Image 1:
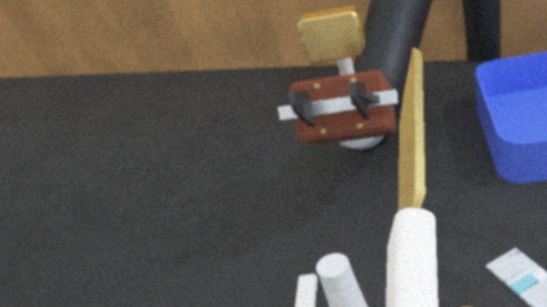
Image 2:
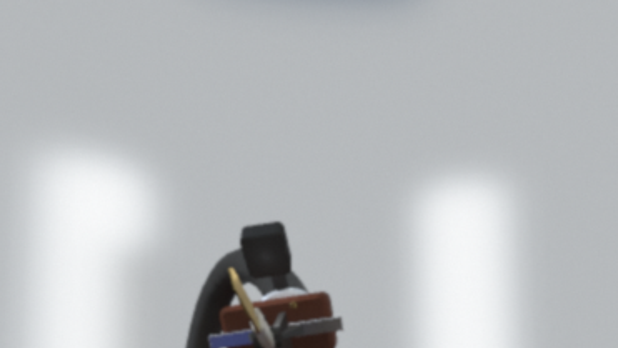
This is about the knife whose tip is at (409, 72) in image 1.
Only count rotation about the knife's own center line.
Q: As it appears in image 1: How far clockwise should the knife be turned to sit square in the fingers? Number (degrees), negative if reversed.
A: -10
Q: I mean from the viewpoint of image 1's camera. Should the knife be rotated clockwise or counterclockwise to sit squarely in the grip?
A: counterclockwise
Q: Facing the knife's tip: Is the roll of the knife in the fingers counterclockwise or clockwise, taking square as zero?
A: counterclockwise
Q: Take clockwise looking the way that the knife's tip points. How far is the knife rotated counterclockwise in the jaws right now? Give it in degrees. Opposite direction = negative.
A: -10
